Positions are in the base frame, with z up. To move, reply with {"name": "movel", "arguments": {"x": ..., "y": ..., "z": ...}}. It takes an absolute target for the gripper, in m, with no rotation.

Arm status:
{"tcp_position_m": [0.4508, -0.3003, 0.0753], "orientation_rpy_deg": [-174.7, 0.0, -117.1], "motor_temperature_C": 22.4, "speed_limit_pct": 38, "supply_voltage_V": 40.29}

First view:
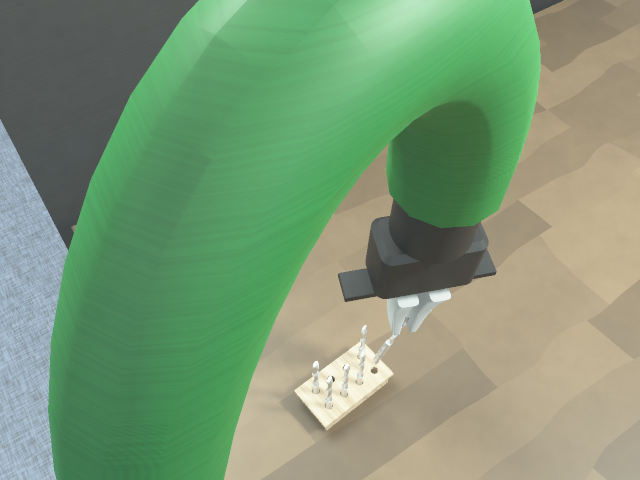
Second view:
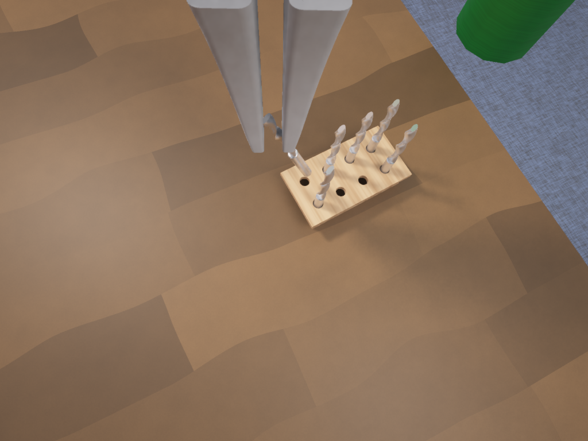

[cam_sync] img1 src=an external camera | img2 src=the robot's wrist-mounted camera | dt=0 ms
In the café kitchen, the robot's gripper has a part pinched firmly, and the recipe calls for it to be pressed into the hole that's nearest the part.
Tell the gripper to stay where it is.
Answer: {"name": "movel", "arguments": {"x": 0.4508, "y": -0.3003, "z": 0.0753}}

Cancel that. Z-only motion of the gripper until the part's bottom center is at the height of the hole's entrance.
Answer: {"name": "movel", "arguments": {"x": 0.4508, "y": -0.3003, "z": 0.0599}}

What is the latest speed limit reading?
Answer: 38%
